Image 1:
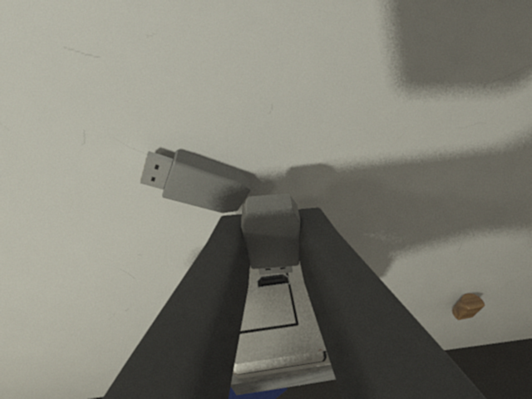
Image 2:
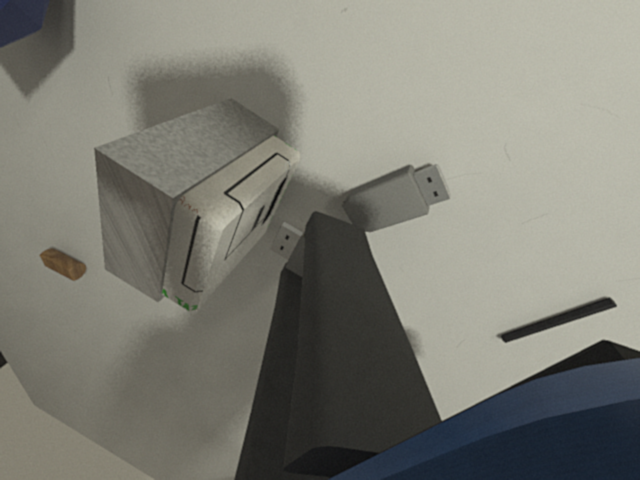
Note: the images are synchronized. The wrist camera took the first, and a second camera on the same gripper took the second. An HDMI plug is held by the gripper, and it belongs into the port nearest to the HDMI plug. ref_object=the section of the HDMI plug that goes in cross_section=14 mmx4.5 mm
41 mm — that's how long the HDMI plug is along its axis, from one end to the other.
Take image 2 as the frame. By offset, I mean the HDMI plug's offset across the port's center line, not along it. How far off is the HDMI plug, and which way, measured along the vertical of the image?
1.2 mm toward the bottom
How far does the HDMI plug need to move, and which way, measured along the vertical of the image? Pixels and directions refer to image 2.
1.2 mm toward the top
